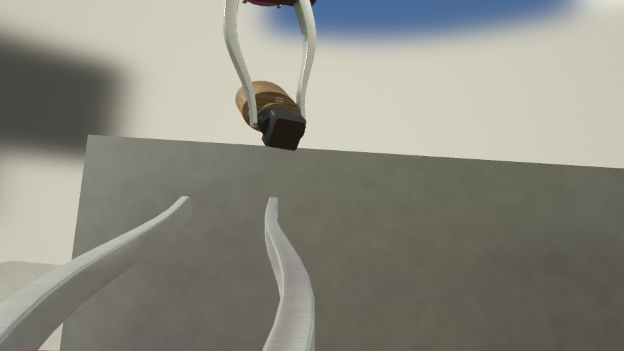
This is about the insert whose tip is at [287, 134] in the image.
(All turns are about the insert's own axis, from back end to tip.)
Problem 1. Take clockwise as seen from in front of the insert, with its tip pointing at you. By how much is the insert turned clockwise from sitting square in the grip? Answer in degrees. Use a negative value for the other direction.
+11.9
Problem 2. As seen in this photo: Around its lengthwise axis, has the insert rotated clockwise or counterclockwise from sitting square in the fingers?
Clockwise
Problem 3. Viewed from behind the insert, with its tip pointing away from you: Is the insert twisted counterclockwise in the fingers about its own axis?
Yes
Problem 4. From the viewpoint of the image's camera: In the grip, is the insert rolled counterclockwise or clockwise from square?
Clockwise
